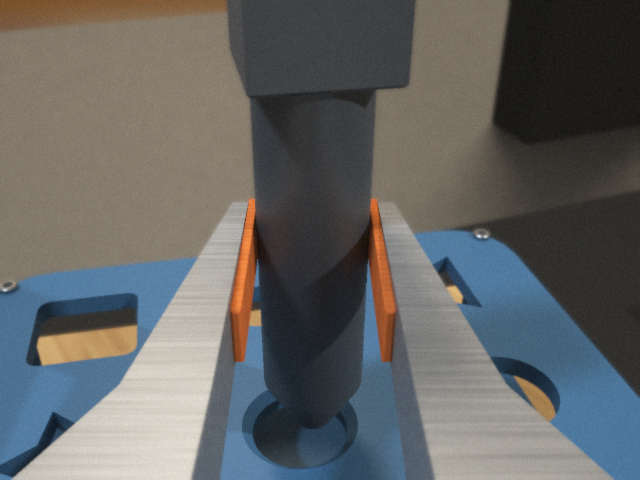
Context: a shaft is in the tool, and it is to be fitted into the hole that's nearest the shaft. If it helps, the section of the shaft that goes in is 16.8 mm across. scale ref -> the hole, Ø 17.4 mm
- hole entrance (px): (299, 422)
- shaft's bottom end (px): (312, 415)
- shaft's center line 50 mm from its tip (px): (312, 161)
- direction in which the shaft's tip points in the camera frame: [0.00, 0.85, 0.53]
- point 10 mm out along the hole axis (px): (299, 381)
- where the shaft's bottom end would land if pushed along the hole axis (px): (312, 424)

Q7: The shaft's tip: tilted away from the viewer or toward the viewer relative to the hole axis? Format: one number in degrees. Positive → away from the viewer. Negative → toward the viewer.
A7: 0

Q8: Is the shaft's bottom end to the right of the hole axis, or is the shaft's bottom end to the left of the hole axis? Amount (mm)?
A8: right, 2 mm

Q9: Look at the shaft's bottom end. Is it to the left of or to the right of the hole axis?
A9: right

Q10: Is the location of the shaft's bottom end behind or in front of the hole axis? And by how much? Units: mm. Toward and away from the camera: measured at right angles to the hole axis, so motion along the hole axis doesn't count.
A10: in front, 1 mm

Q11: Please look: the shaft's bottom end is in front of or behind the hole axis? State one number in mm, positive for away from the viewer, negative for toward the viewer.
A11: -1
